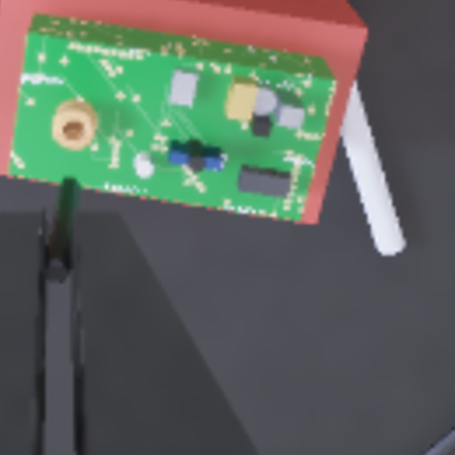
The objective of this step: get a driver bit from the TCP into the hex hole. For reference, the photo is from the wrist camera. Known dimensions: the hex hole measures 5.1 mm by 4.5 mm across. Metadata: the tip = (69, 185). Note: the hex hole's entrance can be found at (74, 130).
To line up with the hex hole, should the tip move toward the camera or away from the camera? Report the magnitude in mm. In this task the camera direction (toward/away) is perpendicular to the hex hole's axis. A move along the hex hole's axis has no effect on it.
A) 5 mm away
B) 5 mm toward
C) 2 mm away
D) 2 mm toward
D

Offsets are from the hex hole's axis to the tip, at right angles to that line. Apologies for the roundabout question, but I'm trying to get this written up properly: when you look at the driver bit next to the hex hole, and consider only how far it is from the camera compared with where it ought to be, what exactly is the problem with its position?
It's too far from the camera

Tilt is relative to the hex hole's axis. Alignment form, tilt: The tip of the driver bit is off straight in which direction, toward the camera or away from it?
The tip is off straight by 2.6° away from the camera.

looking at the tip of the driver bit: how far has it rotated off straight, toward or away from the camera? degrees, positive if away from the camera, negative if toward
+2.6°

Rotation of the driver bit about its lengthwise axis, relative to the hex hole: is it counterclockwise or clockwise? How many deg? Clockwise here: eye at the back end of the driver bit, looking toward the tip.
Hard to tell from this view: probably between 22.0° clockwise and 21.0° counterclockwise. I'd look again from closer, or from another side.

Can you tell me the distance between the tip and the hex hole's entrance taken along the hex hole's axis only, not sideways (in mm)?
19 mm

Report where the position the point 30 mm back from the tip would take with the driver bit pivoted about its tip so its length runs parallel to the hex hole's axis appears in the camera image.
(58, 278)

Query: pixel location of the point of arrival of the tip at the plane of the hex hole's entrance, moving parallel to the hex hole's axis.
(75, 141)
